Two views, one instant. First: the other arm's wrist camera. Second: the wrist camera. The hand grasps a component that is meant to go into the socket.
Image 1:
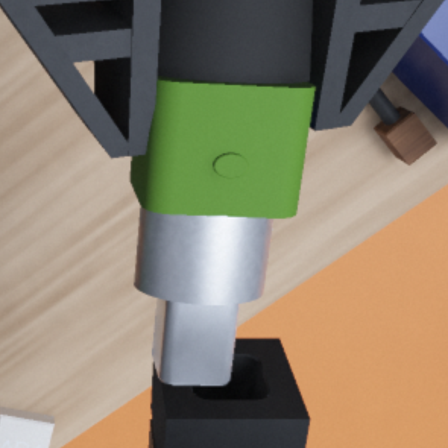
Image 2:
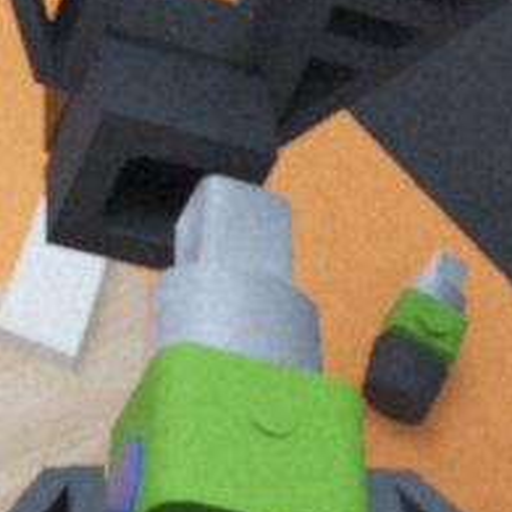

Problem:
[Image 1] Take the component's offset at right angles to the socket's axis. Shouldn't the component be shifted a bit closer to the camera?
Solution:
No
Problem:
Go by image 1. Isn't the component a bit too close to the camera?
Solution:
Yes
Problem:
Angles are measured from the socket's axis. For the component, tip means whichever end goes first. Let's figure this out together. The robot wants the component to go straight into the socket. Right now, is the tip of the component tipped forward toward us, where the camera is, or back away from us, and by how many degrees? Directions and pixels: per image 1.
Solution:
Forward toward us, 9 degrees.
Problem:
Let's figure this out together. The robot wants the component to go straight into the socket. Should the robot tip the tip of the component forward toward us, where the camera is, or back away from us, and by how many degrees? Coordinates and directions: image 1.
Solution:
Back away from us, 9 degrees.
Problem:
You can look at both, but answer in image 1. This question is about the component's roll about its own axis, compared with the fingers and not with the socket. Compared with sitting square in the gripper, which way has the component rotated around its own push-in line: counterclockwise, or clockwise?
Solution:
It has rotated clockwise, by 13 degrees.
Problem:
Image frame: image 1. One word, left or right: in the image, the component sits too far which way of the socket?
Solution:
left
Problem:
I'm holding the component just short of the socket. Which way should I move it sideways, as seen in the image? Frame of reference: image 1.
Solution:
Right.
